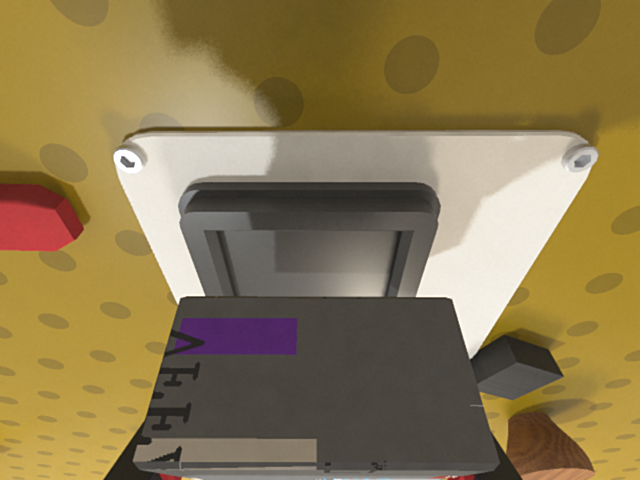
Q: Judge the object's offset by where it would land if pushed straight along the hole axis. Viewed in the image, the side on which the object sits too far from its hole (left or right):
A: Right
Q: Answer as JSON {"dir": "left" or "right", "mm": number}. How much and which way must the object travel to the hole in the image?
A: {"dir": "left", "mm": 1}
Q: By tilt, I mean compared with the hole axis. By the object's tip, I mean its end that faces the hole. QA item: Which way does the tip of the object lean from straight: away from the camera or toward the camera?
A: The tip leans 9° toward the camera.
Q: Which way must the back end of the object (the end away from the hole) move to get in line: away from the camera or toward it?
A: Toward it
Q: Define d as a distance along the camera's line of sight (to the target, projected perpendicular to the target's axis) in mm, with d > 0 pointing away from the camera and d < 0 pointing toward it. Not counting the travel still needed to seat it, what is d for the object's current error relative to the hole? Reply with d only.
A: -14
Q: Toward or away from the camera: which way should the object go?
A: Away from the camera
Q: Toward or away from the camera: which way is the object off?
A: Toward the camera
